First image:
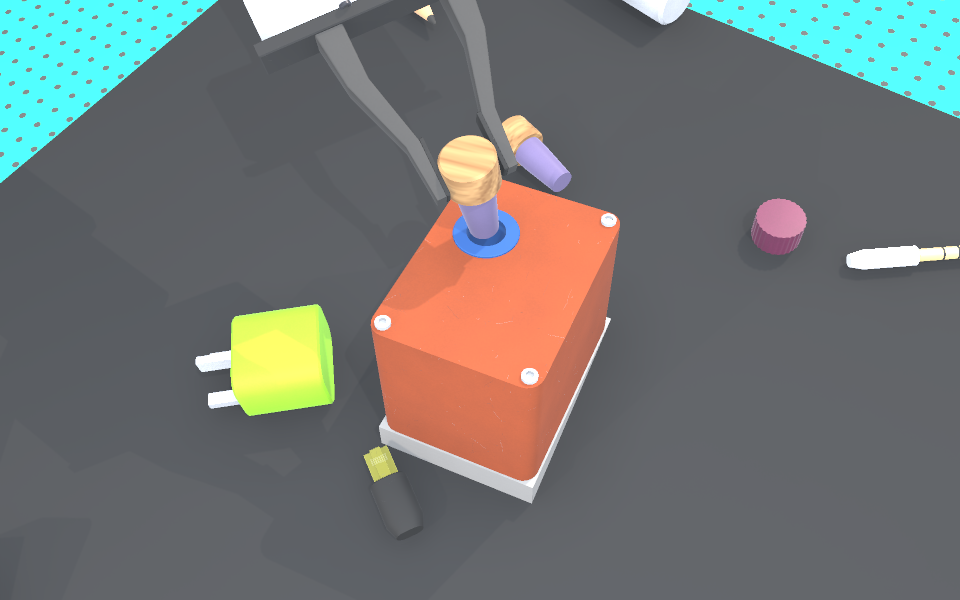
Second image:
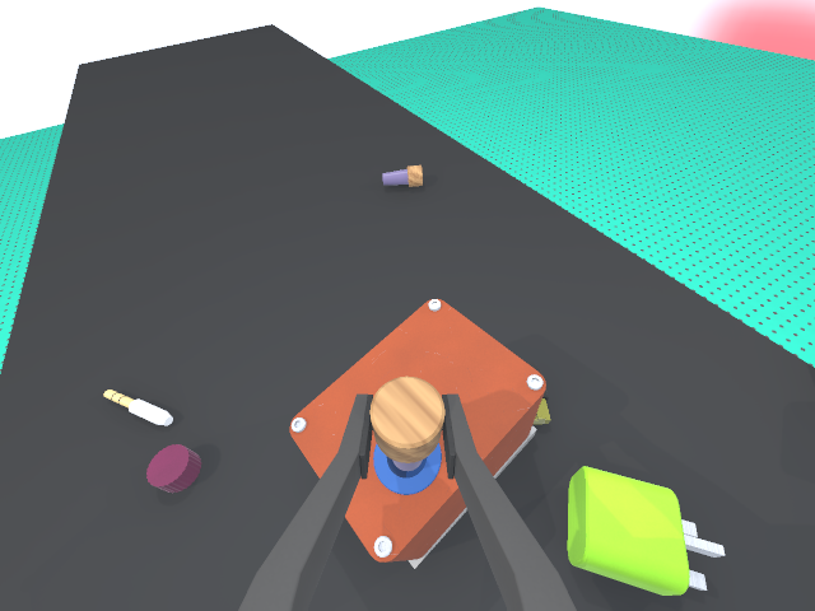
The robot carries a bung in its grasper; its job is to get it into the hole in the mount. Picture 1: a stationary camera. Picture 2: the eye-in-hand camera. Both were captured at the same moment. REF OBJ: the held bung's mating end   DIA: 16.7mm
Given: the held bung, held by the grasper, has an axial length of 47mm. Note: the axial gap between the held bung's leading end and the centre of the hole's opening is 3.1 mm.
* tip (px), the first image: [484, 226]
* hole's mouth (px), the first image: [486, 231]
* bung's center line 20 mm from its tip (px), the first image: [477, 198]
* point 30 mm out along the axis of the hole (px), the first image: [485, 180]
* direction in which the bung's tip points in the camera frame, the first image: [0.15, 0.51, 0.85]
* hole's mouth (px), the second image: [406, 455]
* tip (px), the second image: [407, 454]
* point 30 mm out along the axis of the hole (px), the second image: [391, 436]
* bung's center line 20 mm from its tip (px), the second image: [407, 438]
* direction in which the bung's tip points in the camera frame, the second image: [0.00, 0.63, 0.78]
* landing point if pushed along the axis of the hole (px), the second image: [408, 456]
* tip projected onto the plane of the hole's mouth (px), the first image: [484, 231]

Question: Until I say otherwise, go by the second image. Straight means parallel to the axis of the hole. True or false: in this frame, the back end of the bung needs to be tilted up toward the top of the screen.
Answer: False

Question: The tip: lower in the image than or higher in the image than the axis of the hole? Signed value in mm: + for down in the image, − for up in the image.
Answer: 0.3

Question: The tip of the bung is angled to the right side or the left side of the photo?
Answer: It is angled to the left side.

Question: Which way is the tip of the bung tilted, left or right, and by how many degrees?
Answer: Left, 10 degrees

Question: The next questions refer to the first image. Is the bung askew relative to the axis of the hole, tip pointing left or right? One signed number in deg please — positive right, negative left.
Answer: 8

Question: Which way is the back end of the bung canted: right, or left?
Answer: It's canted left.
